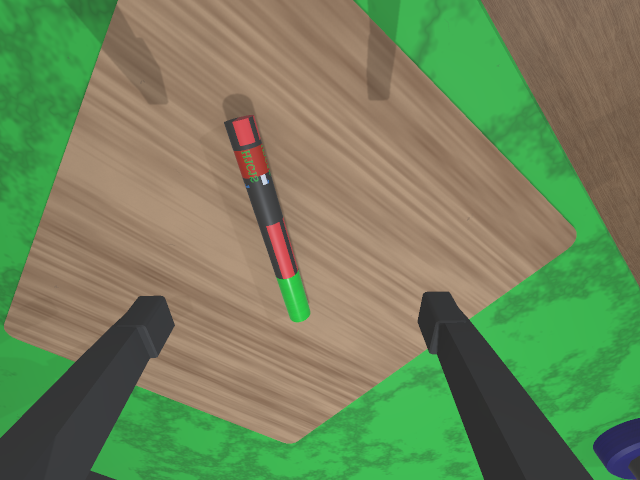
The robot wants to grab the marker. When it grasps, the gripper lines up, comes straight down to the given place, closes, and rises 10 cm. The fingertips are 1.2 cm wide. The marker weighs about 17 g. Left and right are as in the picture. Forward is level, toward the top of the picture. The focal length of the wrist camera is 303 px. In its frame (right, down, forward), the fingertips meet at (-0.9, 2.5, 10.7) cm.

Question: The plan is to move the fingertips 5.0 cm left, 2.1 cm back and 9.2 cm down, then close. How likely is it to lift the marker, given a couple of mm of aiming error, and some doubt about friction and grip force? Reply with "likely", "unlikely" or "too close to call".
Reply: likely

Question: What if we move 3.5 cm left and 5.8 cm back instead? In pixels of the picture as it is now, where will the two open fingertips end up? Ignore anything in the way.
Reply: (124, 406) and (319, 404)

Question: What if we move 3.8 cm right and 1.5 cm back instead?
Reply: (280, 339) and (513, 336)

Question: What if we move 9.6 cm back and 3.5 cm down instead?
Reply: (233, 387) and (377, 385)

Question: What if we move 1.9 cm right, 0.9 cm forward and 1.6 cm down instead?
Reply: (232, 264) and (460, 261)
